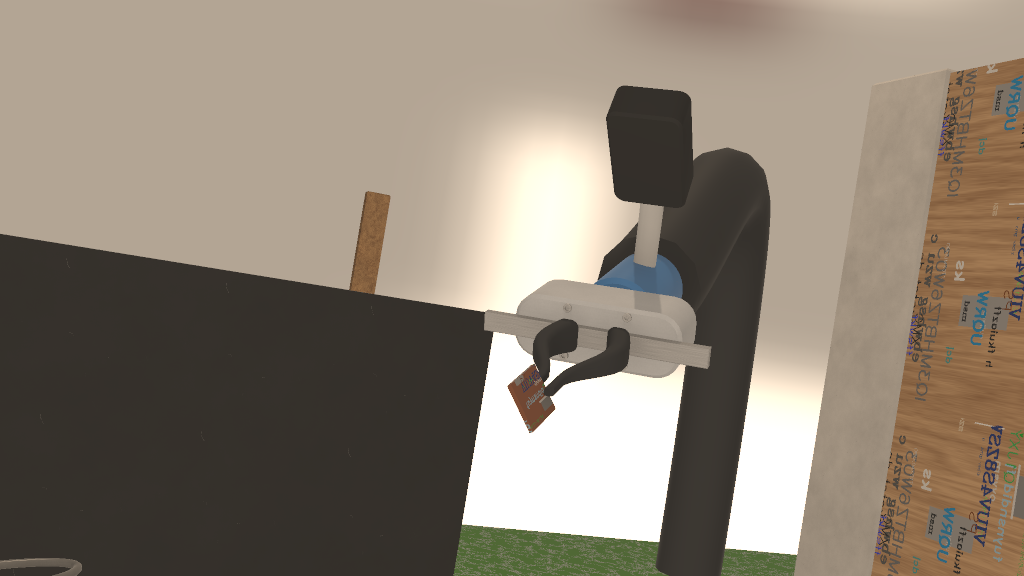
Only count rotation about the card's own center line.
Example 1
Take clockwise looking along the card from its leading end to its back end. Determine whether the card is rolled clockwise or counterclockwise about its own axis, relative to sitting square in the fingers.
counterclockwise
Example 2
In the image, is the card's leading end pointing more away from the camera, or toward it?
toward
